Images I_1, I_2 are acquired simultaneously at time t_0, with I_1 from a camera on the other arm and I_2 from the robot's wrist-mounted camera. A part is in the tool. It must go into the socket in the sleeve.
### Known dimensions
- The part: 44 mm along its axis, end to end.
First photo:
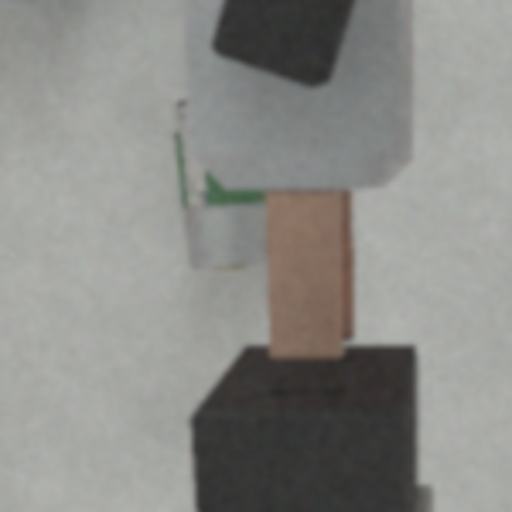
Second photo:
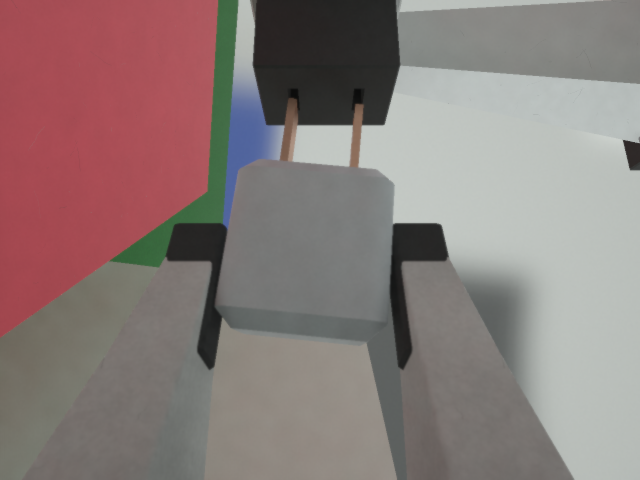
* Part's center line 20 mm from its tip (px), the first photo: (310, 134)
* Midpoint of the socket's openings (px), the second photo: (325, 99)
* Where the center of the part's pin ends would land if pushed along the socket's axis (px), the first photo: (316, 374)
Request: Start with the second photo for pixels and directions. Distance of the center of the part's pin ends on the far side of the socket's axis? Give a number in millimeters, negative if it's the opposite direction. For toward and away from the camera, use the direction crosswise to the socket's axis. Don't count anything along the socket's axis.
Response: -0.1
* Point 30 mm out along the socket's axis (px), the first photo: (303, 47)
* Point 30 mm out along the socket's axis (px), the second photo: (326, 244)
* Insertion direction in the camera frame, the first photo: [0.00, 0.96, 0.26]
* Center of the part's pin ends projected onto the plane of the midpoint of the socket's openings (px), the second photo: (325, 99)
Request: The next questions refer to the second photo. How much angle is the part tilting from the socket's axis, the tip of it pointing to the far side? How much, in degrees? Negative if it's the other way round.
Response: 0
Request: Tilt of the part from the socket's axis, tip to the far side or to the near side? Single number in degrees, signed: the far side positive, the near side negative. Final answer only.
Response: 0
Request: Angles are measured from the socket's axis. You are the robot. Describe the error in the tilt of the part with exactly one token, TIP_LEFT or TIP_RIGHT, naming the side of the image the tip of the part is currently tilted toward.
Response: TIP_RIGHT
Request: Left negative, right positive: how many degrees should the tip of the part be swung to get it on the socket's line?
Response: -6°
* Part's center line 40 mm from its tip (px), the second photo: (303, 314)
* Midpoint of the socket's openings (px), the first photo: (315, 374)
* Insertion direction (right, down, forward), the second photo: [0.00, -0.96, 0.29]
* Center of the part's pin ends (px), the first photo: (315, 349)
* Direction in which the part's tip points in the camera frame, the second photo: [0.10, -0.95, 0.29]
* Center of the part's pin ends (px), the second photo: (325, 109)
